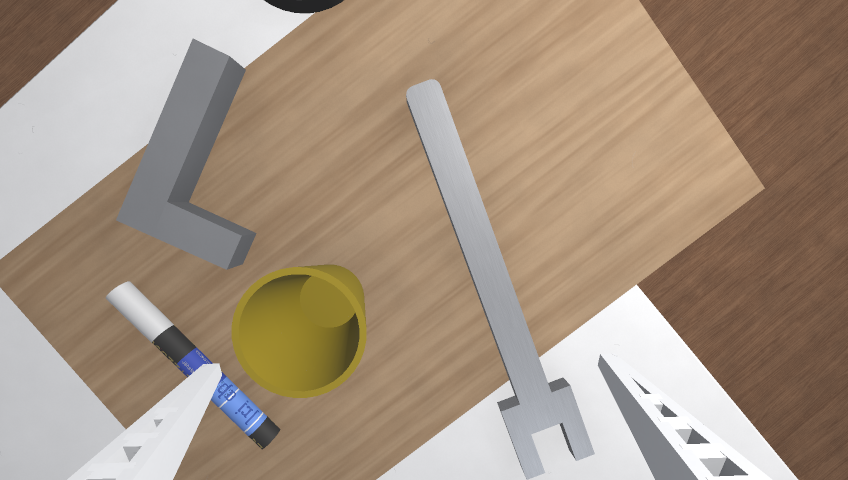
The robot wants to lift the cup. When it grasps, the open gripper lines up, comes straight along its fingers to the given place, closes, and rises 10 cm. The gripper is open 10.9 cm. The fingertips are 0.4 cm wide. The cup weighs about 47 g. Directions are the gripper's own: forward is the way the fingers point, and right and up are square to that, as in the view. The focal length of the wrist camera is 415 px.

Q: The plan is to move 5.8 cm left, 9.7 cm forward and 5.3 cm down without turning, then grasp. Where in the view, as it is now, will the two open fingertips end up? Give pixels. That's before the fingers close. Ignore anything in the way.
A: (205, 323) and (405, 318)

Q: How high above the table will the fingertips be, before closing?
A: 5.5 cm

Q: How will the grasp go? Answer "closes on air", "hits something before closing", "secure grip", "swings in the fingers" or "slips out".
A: secure grip

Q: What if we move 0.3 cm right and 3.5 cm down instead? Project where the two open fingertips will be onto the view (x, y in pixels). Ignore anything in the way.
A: (252, 455) and (589, 444)

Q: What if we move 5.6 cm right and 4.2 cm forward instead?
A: (414, 287) and (693, 282)
